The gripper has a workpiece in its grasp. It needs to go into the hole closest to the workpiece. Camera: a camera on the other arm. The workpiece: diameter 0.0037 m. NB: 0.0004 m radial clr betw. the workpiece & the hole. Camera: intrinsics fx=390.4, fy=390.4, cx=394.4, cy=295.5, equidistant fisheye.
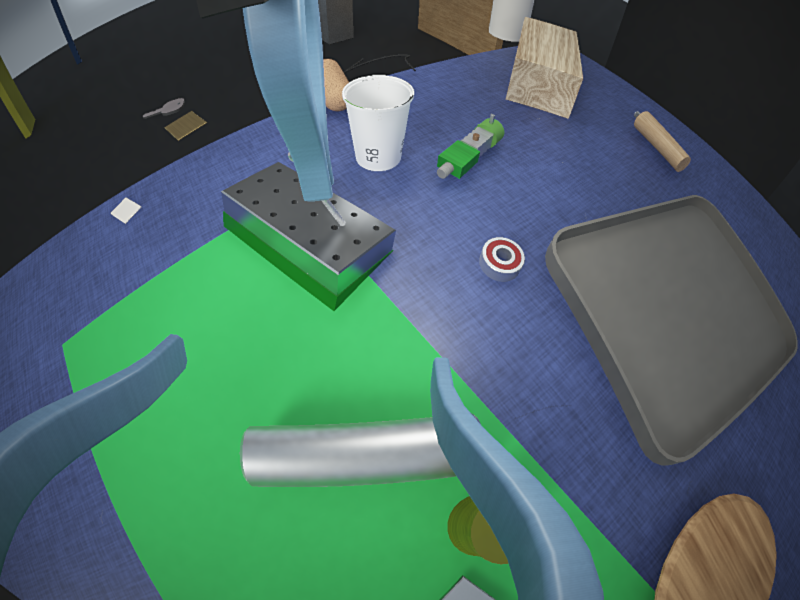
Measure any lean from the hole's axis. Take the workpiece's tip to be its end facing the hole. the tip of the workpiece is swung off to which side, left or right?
right
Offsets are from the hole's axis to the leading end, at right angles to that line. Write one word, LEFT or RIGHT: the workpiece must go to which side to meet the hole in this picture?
LEFT
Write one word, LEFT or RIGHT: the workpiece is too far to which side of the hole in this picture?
RIGHT
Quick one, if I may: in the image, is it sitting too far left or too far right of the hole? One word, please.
right
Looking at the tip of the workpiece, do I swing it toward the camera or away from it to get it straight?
Toward
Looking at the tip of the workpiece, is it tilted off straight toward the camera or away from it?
Away
